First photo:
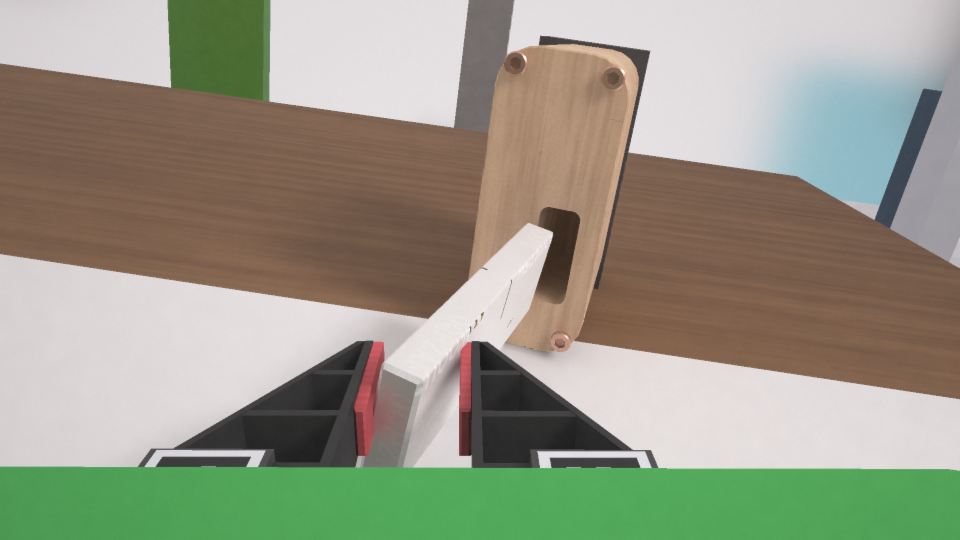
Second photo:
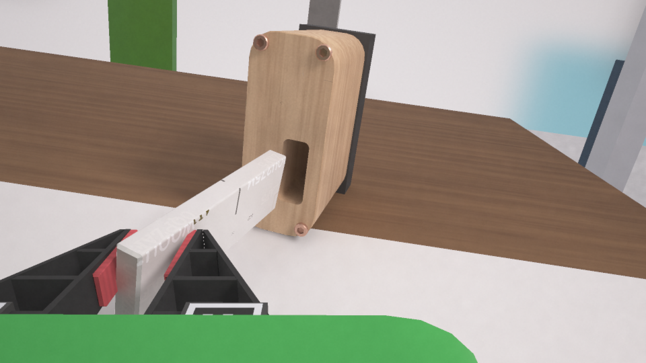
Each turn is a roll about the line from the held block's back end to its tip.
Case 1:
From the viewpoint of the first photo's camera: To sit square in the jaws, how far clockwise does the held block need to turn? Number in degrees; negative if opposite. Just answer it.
-14

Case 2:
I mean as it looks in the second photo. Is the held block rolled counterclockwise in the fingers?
No

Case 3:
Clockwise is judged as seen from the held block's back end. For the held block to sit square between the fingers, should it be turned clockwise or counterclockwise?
Counterclockwise
